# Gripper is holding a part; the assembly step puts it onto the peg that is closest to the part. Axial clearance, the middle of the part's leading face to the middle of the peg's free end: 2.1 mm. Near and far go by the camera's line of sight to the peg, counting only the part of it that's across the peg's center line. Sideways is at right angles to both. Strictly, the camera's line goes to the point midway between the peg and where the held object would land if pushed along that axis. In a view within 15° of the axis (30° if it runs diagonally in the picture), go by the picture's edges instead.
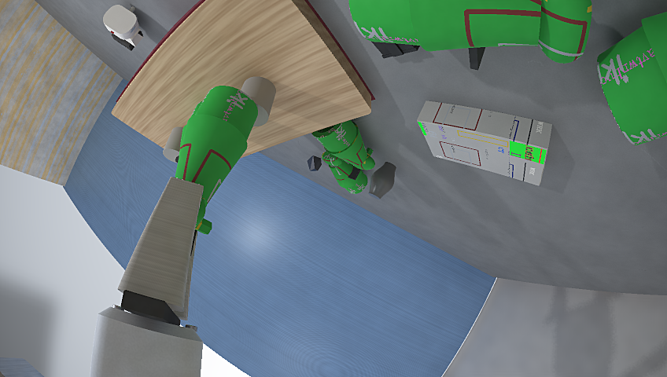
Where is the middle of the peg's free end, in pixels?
(250, 114)
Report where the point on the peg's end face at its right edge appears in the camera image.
(267, 120)
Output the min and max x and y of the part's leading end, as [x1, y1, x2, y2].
[207, 85, 258, 123]
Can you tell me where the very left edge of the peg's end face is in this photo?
(233, 108)
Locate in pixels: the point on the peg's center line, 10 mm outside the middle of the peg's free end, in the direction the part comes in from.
(246, 126)
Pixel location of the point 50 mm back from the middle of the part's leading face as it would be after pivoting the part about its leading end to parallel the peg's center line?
(207, 176)
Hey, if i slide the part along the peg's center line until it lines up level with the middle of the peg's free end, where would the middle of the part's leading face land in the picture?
(233, 103)
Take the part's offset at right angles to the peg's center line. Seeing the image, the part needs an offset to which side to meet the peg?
The right
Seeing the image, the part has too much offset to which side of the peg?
The left
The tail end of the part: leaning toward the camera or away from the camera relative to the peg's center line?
Away
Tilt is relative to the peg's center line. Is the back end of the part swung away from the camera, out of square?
Yes
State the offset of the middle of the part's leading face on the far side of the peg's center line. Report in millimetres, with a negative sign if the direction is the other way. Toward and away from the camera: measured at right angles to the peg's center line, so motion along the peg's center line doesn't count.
-5.2
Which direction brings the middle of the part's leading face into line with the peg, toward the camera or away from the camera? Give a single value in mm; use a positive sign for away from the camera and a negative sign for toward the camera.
5.2
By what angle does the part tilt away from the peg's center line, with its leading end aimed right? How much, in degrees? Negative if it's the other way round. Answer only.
5
